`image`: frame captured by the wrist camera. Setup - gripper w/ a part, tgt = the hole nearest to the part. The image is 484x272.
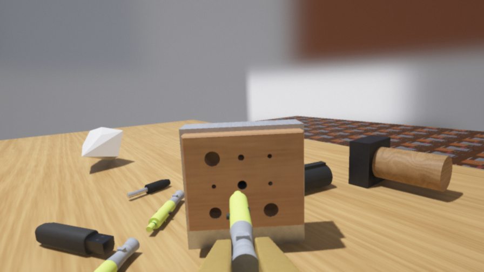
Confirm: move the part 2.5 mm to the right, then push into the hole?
Yes. It's already straight, so go ahead.
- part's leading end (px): [237, 194]
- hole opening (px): [242, 185]
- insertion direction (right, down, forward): [-0.04, -0.17, 0.98]
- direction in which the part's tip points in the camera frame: [-0.05, -0.14, 0.99]
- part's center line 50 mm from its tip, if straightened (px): [242, 261]
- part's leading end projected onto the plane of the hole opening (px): [237, 186]
